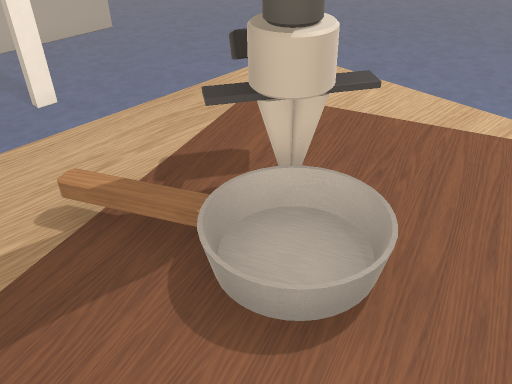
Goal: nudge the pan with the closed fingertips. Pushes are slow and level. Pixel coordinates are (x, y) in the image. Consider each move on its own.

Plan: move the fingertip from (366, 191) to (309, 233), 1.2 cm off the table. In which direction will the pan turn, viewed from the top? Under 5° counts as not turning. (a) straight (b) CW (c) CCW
b

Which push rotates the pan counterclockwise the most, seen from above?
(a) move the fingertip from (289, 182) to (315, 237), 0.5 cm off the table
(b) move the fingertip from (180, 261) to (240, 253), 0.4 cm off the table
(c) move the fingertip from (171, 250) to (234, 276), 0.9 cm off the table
(c)

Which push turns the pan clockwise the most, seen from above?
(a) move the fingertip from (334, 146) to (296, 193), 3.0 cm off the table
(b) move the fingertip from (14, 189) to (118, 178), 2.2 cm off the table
(b)
